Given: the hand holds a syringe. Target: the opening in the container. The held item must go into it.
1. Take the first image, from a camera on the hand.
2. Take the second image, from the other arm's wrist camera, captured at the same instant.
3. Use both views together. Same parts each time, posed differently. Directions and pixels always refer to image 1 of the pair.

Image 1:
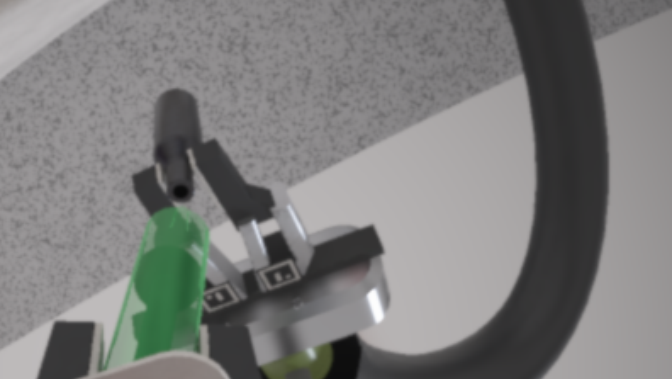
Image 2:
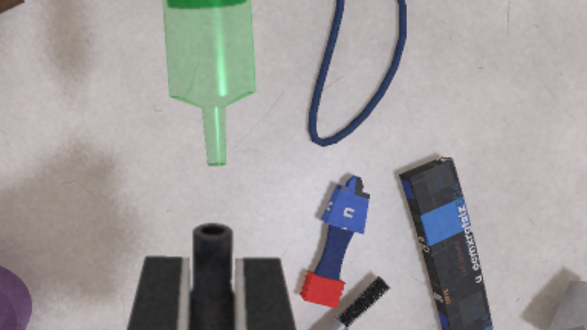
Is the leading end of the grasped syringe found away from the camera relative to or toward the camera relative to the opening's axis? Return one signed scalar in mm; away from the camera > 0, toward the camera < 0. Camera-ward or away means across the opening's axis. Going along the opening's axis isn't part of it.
-1.5
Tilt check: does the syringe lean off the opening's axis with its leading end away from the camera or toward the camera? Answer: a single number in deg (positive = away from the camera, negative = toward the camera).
5
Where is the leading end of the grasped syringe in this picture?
x=182, y=211
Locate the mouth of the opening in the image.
x=180, y=191

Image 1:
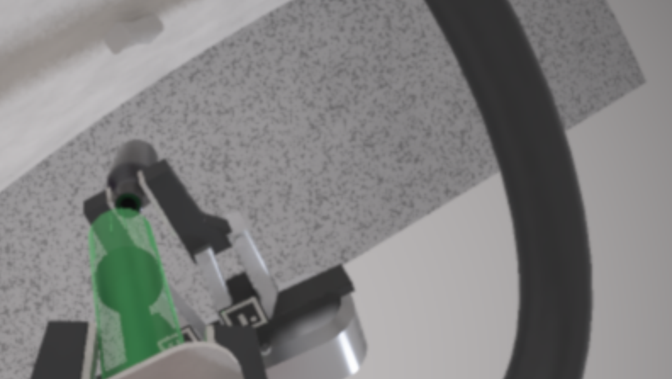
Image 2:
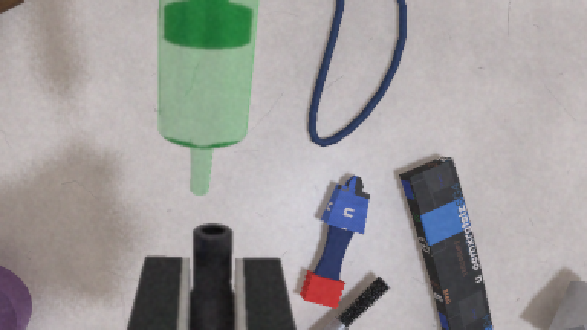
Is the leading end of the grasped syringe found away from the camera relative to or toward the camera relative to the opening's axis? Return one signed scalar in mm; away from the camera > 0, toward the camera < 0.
1.0
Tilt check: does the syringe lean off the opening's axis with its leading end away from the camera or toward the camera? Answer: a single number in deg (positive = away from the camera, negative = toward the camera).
-8
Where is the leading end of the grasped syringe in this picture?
x=116, y=213
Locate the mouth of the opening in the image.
x=128, y=205

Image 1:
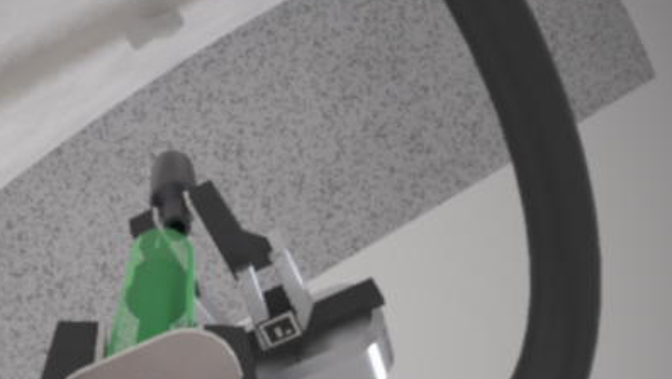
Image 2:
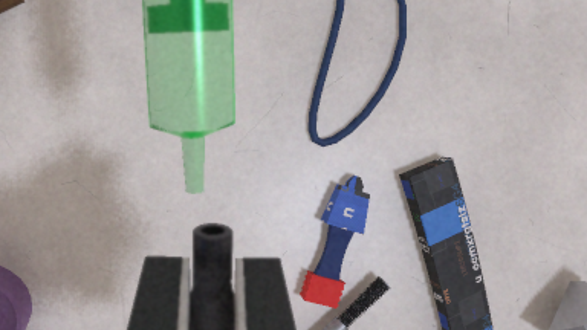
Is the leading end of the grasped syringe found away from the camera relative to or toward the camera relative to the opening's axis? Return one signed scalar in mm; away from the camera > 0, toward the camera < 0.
0.2
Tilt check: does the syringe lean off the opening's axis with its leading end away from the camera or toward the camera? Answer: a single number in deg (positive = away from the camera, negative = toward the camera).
0
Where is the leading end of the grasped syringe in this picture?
x=163, y=239
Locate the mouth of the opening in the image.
x=177, y=228

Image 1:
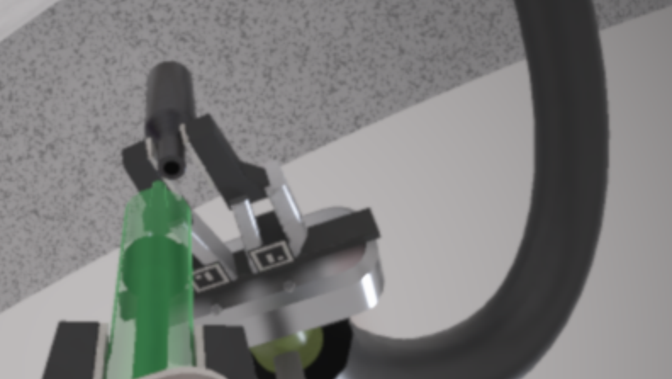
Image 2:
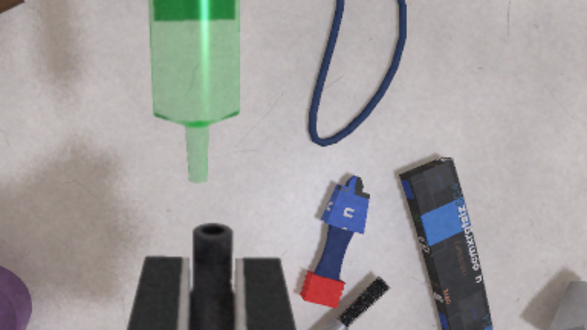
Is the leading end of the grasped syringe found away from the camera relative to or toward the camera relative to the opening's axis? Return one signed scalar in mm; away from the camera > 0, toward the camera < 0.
-0.1
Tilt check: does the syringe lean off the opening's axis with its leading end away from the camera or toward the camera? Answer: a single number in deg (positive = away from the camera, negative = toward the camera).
-1
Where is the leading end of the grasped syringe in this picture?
x=159, y=186
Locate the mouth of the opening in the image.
x=171, y=168
